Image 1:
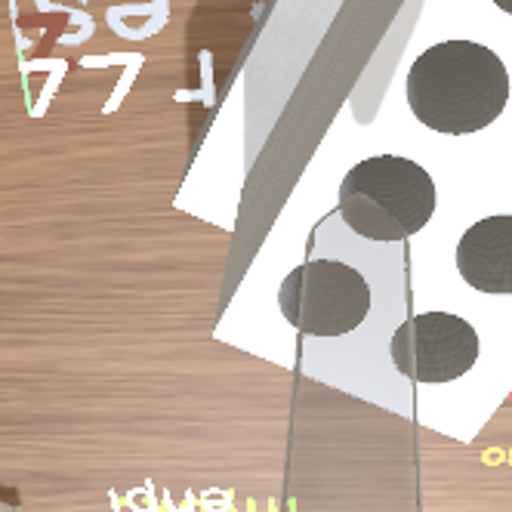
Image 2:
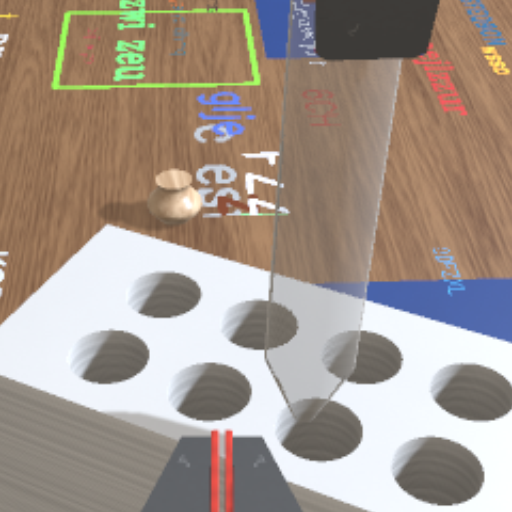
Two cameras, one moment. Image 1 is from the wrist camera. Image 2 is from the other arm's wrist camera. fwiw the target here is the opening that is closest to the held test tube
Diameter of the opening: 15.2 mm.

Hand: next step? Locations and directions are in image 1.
Move the held test tube 4.2 mm right and 3.5 mm to the far side. Then guide it straight in.
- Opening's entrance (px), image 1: [387, 199]
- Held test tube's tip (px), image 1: [359, 203]
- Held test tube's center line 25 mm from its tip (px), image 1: [356, 302]
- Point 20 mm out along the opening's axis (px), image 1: [390, 268]
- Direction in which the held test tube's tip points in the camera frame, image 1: [0.02, -0.66, 0.75]
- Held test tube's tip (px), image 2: [303, 415]
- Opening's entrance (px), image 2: [318, 428]
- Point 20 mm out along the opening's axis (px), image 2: [326, 339]
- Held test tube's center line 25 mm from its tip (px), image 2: [317, 295]
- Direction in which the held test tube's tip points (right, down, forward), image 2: [-0.03, 0.77, 0.64]
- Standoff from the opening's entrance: 7.6 mm
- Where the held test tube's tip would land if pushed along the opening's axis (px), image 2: [301, 447]
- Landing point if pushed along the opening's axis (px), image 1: [359, 179]
